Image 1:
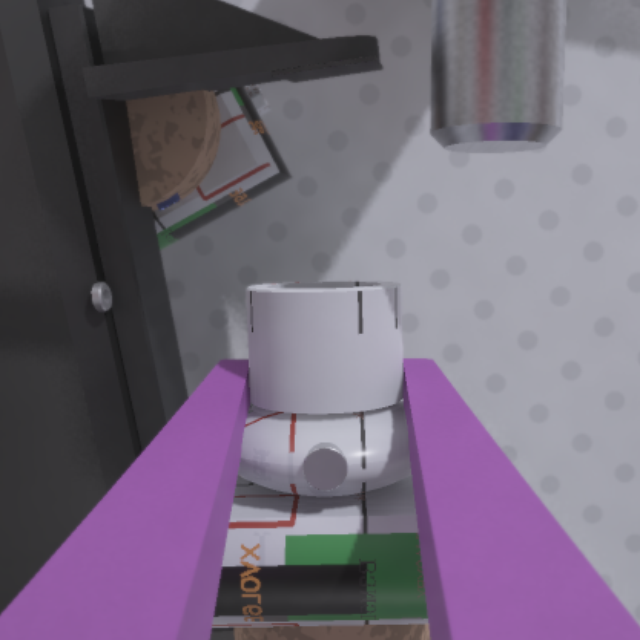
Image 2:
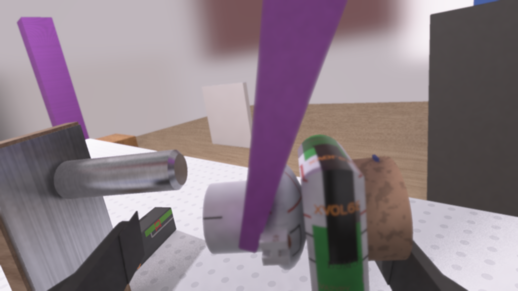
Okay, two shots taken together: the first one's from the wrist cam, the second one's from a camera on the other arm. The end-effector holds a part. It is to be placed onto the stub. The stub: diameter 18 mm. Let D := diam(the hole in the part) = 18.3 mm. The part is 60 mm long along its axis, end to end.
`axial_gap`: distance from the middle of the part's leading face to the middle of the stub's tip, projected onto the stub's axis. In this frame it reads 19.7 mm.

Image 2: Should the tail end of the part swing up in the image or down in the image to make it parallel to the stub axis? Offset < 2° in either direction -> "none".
none

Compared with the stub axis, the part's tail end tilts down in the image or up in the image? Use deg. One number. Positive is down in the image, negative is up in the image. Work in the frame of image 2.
0

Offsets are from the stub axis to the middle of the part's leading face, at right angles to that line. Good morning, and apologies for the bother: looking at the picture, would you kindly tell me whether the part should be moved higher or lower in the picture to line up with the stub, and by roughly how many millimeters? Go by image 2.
Higher, by 19.8 mm

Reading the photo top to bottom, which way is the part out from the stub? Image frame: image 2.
Toward the bottom

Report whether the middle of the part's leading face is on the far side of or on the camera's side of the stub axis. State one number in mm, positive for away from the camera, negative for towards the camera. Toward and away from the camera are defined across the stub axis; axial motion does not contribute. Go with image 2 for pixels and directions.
-18.3

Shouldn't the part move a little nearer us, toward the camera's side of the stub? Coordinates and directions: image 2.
No

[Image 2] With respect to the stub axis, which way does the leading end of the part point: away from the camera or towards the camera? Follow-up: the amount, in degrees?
1° towards

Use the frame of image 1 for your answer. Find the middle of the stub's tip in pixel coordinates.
(494, 147)

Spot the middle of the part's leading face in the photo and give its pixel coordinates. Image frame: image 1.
(324, 285)

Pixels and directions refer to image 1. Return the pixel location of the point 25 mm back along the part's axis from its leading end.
(327, 439)

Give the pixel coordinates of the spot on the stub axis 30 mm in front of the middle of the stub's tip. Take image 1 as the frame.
(489, 360)

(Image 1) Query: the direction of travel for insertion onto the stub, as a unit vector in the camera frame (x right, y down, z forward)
[0.00, -0.99, -0.13]

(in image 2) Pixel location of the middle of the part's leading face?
(213, 217)

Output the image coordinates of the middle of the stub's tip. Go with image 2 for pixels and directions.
(181, 169)

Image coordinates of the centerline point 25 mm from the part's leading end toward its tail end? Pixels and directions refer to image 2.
(283, 213)

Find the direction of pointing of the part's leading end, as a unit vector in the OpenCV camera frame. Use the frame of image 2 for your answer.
[-0.98, 0.10, 0.14]

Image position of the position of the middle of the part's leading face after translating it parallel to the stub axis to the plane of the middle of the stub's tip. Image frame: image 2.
(162, 220)

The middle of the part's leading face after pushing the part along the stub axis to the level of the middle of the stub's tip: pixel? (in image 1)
(323, 157)
